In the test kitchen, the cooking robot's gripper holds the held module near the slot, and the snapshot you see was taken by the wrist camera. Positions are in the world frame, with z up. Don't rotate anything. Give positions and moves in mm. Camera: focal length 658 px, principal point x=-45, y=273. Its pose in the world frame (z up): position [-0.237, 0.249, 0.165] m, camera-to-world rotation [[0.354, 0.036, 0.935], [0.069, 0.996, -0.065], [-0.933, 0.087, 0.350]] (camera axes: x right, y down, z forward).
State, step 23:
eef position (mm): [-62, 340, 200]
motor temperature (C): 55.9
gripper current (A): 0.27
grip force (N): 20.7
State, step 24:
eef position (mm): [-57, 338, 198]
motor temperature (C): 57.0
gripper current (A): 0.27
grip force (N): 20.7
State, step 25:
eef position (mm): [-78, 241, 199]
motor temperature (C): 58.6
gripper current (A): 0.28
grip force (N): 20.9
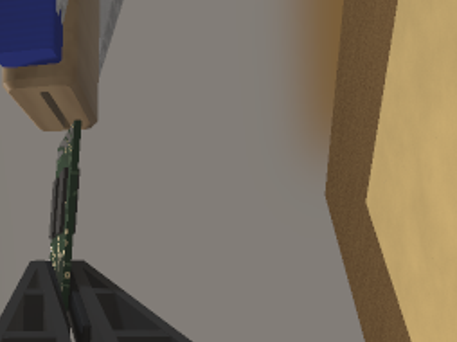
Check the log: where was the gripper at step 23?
[-62, 340, 200]
